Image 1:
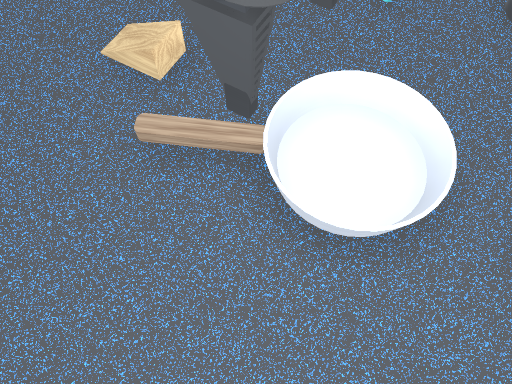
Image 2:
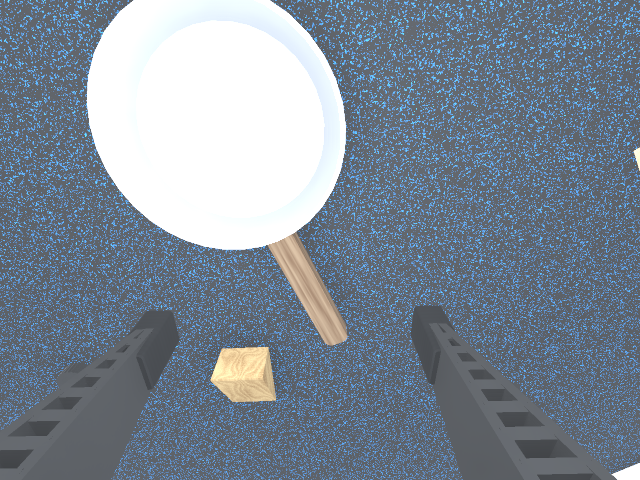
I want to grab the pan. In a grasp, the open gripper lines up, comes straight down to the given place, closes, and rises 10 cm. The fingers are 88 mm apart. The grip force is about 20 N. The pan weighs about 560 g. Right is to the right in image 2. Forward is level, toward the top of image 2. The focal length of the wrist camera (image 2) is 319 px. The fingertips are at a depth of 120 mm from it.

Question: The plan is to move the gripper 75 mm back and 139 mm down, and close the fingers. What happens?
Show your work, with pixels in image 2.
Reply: Open fingertips: [257, 285] and [358, 283]
Their height above the table: 24 mm
Way in: clear.
The fingers overlap it by 10 mm from their tips.
Width at the pads: 28 mm
Once gripped, the pads press on it about 20° from head-on.
Weight: about 560 g
Center of mass: [235, 143], 129 mm horizontally from the middle of where it's gripped
That's more twist than the pads can resist.
Answer: It swings in the fingers, since they grip too far from its center of mass.

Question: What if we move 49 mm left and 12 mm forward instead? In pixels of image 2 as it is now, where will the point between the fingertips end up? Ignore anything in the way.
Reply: [157, 298]

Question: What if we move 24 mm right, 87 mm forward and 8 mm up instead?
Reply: [383, 54]
